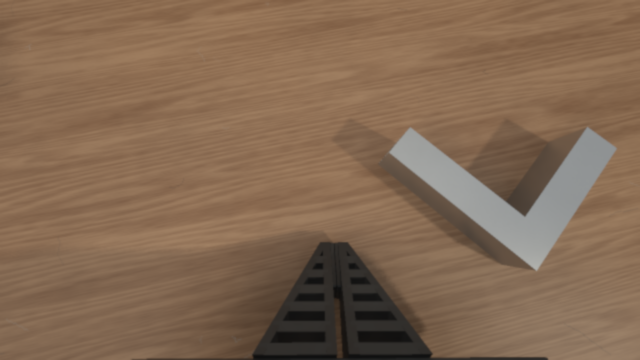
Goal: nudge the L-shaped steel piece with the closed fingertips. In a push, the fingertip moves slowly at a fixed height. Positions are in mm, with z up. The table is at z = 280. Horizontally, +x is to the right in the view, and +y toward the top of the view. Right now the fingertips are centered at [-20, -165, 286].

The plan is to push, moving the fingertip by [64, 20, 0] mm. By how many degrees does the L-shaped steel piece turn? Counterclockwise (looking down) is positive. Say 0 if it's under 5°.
0

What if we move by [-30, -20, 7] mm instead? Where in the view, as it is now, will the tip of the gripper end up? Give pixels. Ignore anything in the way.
[265, 296]
